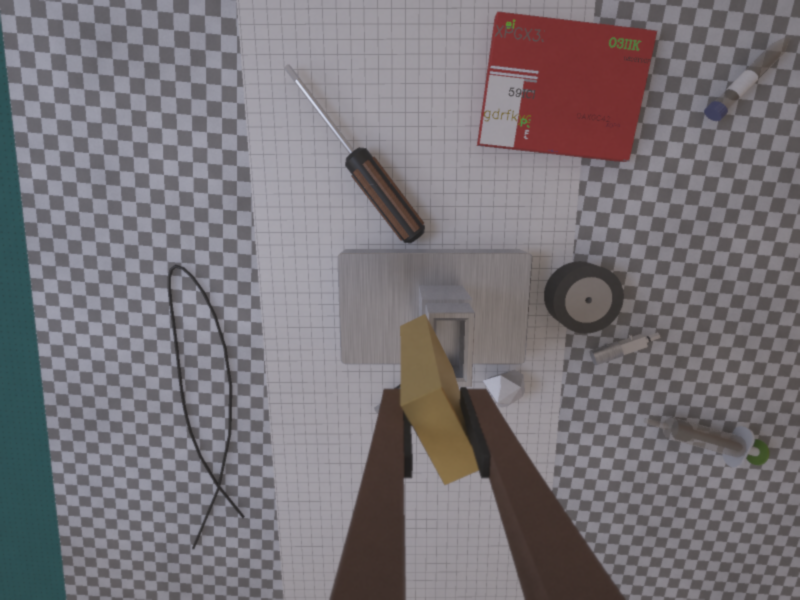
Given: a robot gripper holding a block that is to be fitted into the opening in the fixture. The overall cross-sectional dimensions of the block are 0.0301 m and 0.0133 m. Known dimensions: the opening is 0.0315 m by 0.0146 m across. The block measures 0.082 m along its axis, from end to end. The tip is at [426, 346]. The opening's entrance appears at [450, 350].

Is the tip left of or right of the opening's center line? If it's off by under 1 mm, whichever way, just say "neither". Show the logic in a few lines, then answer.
Tip at [426, 346], opening at [450, 350]
Gap along the axis ≈ 14.0 mm
Pushed straight in, it lands at [425, 337]
Its miss has a component of 21.4 px left
Scale that way ≈ 1.95 px/mm
Offset = 21.4 / 1.95 = 11.0 mm
=> Left

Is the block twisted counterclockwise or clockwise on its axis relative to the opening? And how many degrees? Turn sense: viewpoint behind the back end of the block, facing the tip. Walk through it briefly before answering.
Across its tip, its midline runs from [414, 352] to [439, 340]
Matched to the opening, that would run from [412, 346] to [440, 346]
So it's rolled about 27° counterclockwise
=> 27 degrees counterclockwise

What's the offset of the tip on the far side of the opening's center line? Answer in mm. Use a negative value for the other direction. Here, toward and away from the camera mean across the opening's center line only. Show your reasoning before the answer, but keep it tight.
Tip at [426, 346], opening at [450, 350]
Gap along the axis ≈ 14.0 mm
Pushed straight in, it lands at [425, 337]
Its miss has a component of 19.1 px toward the camera
Scale that way ≈ 1.85 px/mm
Offset = 19.1 / 1.85 = 10.3 mm
=> -10.3

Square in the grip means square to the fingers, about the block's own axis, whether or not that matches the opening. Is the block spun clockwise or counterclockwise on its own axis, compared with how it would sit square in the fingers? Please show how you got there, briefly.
Across its tip, its midline runs from [414, 352] to [439, 340]
Square in the fingers, that would run from [412, 346] to [440, 346]
So it's rolled about 27° counterclockwise
=> Counterclockwise

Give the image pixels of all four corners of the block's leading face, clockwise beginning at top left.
[400, 325], [425, 313], [452, 367], [427, 378]

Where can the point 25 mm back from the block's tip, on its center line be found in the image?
[430, 366]

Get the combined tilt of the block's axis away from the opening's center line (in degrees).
0
